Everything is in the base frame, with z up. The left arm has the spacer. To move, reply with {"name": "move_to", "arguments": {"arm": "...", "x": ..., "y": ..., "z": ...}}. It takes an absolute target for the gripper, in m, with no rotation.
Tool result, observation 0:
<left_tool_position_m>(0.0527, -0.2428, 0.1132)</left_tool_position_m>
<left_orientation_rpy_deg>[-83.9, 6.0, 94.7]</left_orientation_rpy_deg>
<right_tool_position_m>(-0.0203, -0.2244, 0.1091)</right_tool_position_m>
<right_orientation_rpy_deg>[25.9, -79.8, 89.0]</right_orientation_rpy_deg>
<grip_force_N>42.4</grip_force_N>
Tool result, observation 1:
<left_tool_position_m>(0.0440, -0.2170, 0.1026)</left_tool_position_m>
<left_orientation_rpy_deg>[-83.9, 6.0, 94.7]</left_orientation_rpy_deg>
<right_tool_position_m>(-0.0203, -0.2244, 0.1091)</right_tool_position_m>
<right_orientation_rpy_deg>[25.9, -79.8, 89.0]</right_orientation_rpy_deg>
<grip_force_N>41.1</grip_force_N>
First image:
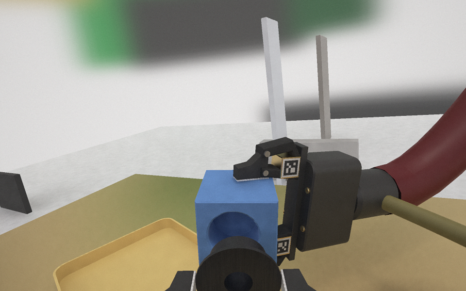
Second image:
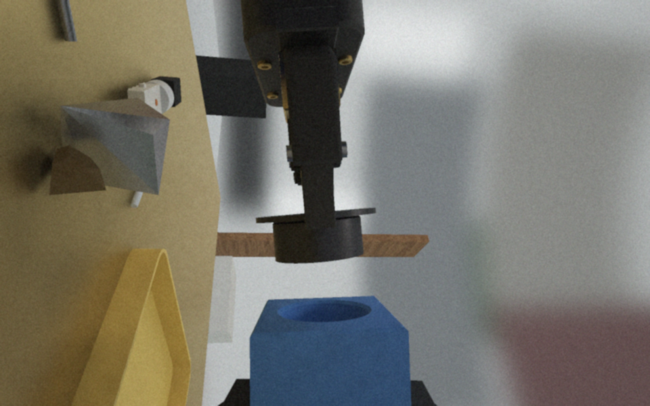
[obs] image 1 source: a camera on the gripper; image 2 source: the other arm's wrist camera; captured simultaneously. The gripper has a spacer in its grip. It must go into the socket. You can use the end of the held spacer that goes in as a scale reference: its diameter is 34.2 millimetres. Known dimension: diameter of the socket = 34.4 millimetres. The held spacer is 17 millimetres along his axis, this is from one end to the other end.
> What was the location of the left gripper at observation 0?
(0.0527, -0.2428, 0.1132)
